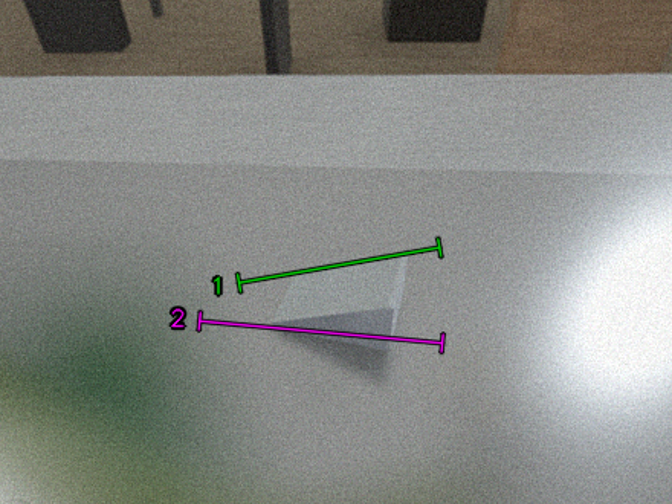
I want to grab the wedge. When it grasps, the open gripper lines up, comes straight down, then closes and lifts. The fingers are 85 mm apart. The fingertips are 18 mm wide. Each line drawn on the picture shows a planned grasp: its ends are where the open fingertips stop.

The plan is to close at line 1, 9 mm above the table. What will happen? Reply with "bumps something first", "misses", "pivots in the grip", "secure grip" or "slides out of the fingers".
slides out of the fingers
